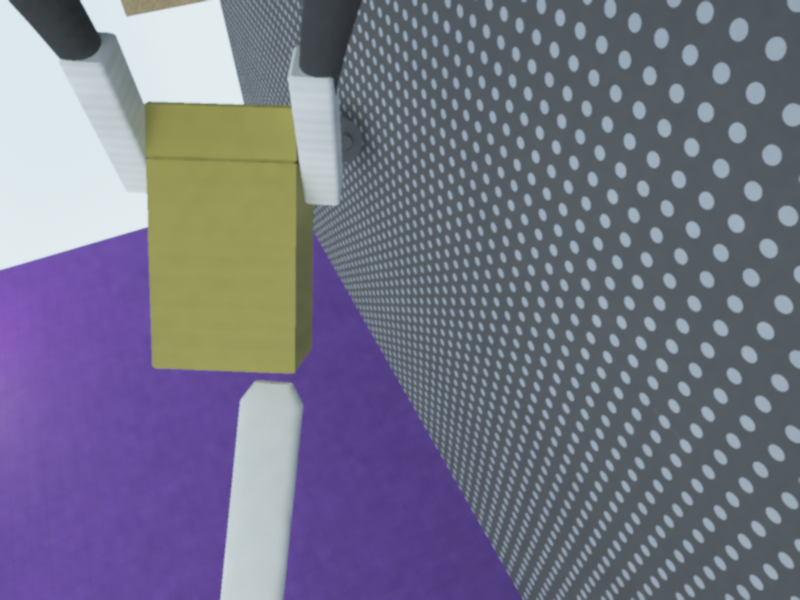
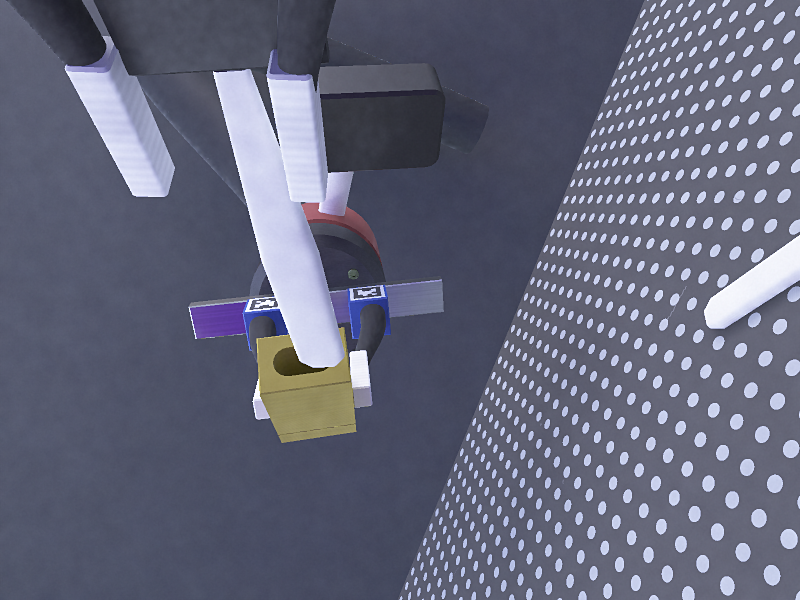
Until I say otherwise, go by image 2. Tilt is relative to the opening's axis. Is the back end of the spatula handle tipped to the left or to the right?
left

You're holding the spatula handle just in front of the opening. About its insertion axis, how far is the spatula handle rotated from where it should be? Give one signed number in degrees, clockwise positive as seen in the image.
+8.0°

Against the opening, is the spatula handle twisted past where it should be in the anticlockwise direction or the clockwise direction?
clockwise

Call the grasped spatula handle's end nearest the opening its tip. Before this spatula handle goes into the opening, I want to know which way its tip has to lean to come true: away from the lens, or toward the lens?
Away from the lens

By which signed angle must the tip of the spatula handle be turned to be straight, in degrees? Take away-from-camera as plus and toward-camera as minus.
+7.3°

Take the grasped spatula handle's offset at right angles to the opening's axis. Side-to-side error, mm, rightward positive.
5.3 mm

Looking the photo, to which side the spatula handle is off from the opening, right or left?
Right

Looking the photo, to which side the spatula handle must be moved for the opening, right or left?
Left

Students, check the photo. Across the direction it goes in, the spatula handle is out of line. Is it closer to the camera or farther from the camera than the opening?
Closer

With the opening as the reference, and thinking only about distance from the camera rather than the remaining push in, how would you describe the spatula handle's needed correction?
Further from the camera
